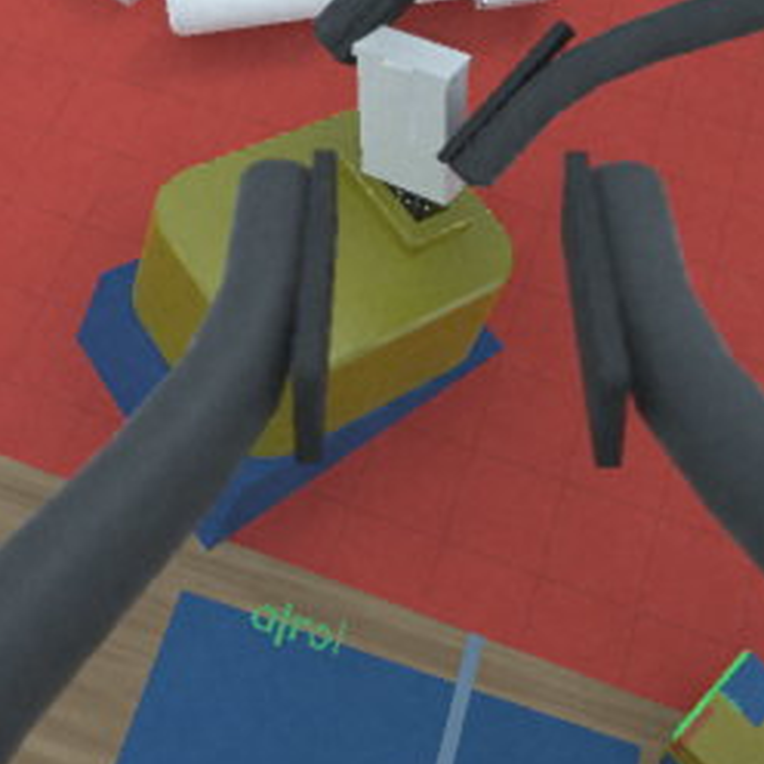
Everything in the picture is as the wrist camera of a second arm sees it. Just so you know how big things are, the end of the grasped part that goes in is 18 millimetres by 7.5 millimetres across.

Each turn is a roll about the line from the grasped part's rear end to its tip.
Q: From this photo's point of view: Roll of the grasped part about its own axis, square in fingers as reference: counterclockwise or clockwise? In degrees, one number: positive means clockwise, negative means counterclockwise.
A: -7.1

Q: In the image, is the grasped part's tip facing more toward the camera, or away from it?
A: away

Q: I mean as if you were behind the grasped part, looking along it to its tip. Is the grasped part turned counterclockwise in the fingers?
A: yes

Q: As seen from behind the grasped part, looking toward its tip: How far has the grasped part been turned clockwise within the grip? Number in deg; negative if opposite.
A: -7.1

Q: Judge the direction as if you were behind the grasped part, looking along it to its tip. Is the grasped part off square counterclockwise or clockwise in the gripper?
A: counterclockwise
